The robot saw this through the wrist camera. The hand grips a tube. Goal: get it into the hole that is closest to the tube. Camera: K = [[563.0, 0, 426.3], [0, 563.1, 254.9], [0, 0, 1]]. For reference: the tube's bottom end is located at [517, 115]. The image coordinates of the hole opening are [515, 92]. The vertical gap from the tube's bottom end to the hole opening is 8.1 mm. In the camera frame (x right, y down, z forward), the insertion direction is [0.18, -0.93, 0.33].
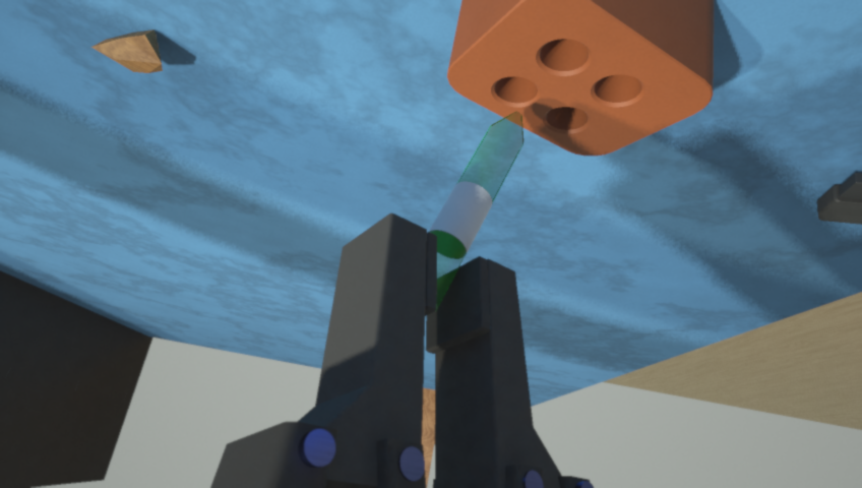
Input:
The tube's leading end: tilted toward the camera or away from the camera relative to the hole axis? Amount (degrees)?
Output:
Away, 13°

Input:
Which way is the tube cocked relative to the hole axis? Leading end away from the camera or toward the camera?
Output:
Away

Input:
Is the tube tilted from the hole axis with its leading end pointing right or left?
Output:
Right

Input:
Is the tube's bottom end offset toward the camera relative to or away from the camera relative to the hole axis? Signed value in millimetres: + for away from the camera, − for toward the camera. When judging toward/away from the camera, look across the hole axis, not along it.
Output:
-2.0

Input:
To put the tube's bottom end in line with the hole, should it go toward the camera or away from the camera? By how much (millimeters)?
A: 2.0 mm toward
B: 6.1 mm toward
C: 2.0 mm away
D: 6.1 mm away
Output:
C

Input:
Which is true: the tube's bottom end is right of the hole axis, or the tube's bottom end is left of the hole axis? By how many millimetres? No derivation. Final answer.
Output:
Right, 1.4 mm

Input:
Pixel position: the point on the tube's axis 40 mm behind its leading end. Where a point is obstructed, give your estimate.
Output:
[451, 234]

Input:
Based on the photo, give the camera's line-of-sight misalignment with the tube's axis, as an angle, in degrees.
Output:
44°

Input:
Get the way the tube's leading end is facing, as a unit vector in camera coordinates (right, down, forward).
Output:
[0.43, -0.76, 0.49]

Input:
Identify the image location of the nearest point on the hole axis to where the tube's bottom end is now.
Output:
[511, 119]

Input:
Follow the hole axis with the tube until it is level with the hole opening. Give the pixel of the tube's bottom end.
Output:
[521, 88]
